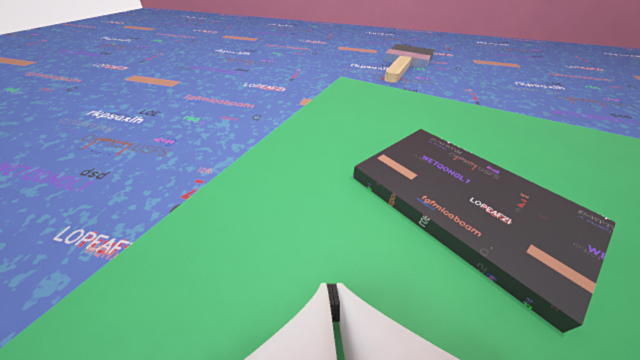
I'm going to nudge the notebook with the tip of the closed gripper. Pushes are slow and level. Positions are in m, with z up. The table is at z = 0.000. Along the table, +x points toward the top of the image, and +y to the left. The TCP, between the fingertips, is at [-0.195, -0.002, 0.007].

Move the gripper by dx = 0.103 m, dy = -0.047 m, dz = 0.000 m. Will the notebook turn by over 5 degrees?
Yes.

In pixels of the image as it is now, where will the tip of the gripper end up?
[386, 160]

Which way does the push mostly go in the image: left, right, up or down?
up

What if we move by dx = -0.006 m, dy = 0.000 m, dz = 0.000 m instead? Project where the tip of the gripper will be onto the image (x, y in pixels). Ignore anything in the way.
[331, 303]

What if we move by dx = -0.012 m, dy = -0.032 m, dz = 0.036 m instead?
[432, 285]

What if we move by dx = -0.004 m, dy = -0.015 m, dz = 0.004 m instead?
[364, 297]
